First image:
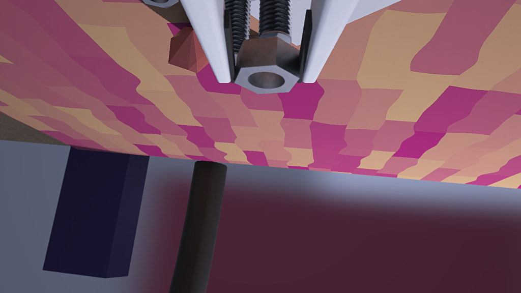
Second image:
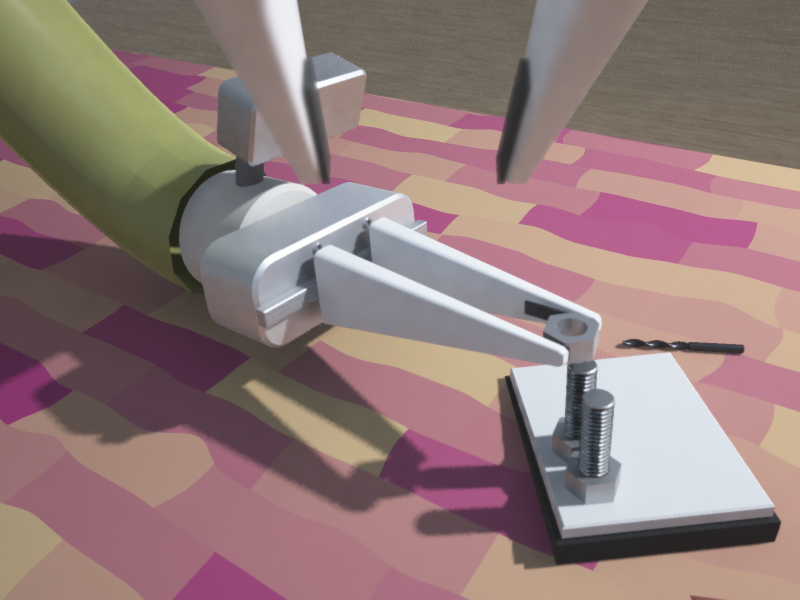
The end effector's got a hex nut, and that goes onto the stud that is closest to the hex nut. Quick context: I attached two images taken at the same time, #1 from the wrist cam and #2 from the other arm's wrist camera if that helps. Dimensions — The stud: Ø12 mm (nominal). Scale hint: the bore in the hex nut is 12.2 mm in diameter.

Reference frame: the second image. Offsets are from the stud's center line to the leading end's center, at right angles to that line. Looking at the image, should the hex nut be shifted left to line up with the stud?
No
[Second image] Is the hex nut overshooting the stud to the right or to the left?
left
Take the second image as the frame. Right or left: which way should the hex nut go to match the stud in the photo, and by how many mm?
Right, 4.9 mm
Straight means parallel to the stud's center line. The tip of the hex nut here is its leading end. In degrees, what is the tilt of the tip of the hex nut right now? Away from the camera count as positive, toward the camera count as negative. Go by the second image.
+2°
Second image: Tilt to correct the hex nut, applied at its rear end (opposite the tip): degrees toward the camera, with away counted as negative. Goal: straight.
-2°
